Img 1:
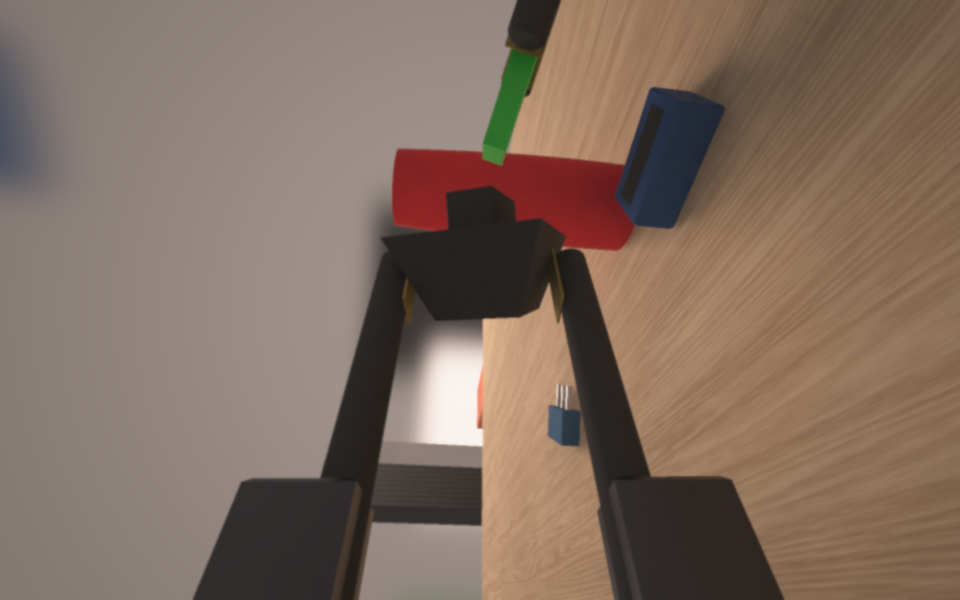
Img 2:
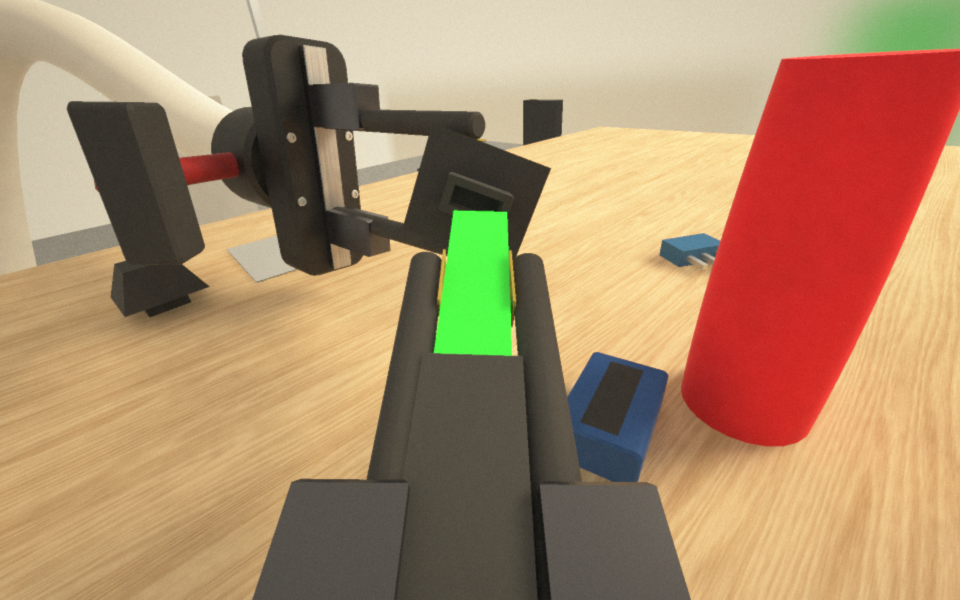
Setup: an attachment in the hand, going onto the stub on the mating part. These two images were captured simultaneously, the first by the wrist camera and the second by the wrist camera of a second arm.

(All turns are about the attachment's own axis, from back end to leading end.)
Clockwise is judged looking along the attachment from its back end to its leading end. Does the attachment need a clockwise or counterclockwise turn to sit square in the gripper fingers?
clockwise

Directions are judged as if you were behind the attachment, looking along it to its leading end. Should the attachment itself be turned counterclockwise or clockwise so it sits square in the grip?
clockwise
